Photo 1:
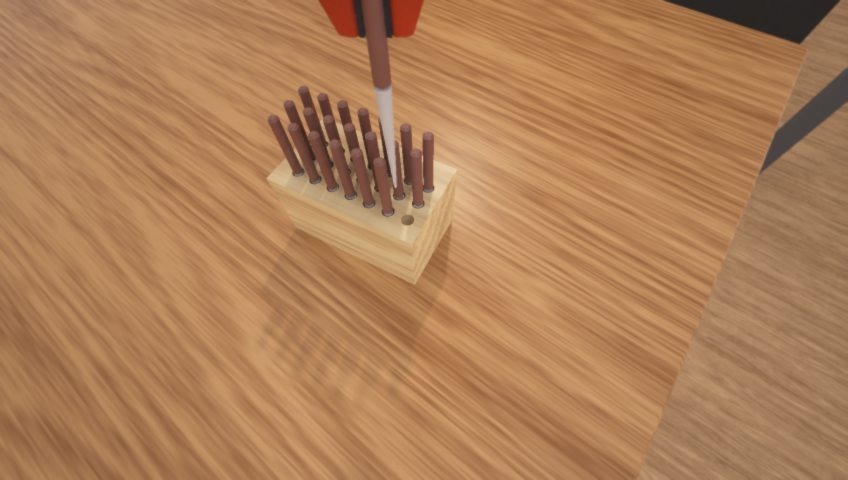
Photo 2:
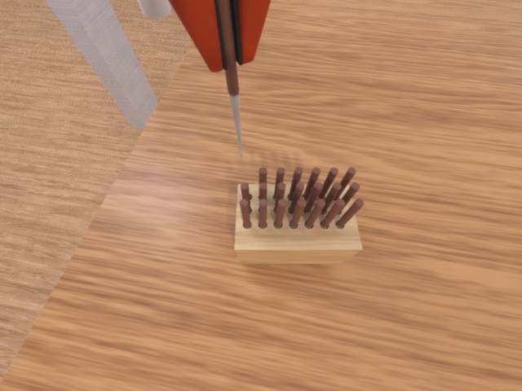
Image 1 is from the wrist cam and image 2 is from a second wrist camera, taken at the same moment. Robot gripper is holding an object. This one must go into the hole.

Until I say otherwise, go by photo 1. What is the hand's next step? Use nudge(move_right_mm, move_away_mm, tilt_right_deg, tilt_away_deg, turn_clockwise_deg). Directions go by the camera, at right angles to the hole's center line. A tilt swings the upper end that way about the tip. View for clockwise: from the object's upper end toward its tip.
nudge(3.8, 9.6, 0, 1, 0)
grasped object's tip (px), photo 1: (395, 186)
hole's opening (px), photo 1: (407, 219)
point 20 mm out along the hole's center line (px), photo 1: (405, 196)
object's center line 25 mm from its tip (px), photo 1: (389, 141)
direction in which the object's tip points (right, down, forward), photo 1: [0.01, 0.48, 0.88]
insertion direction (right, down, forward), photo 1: [0.01, 0.49, 0.87]
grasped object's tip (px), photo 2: (241, 155)
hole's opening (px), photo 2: (248, 197)
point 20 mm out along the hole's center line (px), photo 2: (246, 184)
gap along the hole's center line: 3.96 cm
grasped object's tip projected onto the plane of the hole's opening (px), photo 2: (245, 186)
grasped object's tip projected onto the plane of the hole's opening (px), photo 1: (401, 236)
